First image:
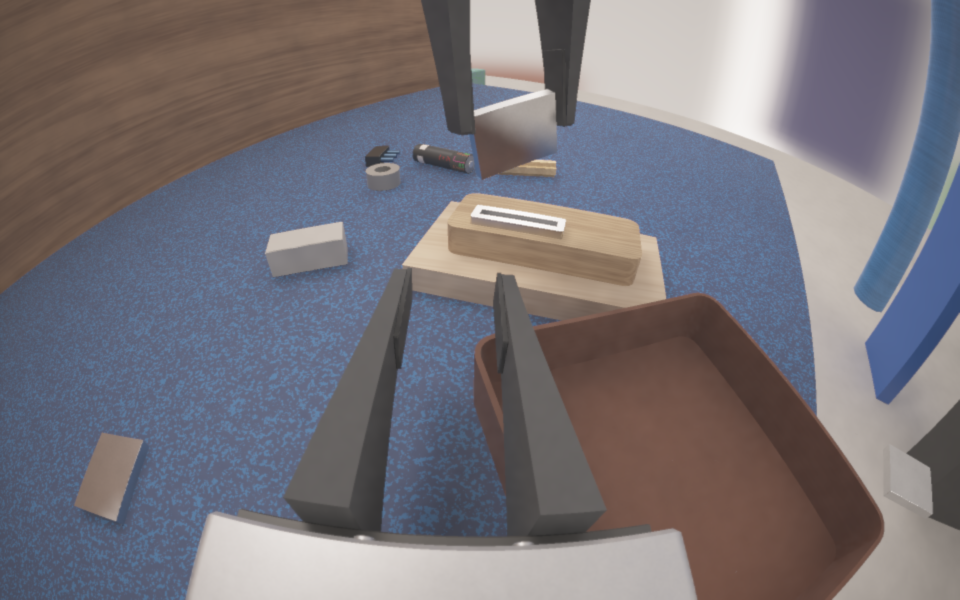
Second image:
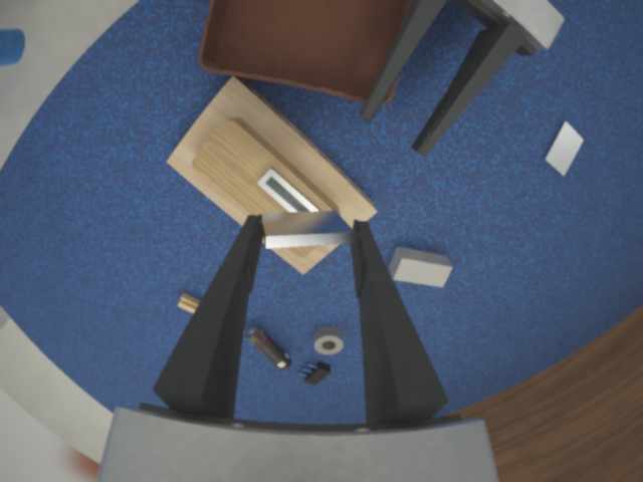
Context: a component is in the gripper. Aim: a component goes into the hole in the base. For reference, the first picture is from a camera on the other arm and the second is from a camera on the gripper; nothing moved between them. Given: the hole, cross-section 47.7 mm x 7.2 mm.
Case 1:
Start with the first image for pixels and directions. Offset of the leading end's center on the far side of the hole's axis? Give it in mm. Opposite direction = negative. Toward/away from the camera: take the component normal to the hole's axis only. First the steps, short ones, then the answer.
The first image: leading end at (518, 163), hole at (518, 217)
The second image: leading end at (298, 216), hole at (292, 200)
Let g be the gap along the axis, d the offset away from the first image's camera, and s the offset to the right in the first image
s ≈ -2.8 mm
In the first image it looks 29.7 mm out along the axis: 0.88 g + 0.47 d = 29.7
In the second image it looks 8.7 mm out along the axis: 0.39 g + 0.85 d - 0.36 s = 8.7
Solving: g = 38.3 mm, d = -8.5 mm
Answer: -8.5

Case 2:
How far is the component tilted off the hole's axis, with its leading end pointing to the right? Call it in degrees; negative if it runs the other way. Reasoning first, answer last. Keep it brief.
Leading end at (518, 163)
30 mm back along its center line: (512, 113)
If it were straight, that would be at (521, 109)
The difference has a component of 8.5 px to the left
At about 1.99 px/mm, that's 8.5 / 1.99 = 4.3 mm
Its back end leans asin(4.3 / 30) = 8° that way, so its leading end points to the right
Answer: +8

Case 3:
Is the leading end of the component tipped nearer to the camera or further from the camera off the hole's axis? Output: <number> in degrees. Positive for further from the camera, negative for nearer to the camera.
+12

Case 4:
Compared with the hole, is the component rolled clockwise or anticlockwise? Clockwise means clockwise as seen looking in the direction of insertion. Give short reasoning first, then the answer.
Across its leading end, its midline runs from (479, 177) to (554, 150)
Matched to the hole, that would run from (476, 161) to (561, 165)
So it's rolled about 41° anticlockwise
Answer: anticlockwise
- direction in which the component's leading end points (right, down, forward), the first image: [0.14, 0.62, 0.77]
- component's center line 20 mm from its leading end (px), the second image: (305, 228)
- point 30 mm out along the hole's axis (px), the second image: (288, 218)
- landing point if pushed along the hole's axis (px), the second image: (301, 194)
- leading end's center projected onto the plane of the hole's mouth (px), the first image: (513, 223)
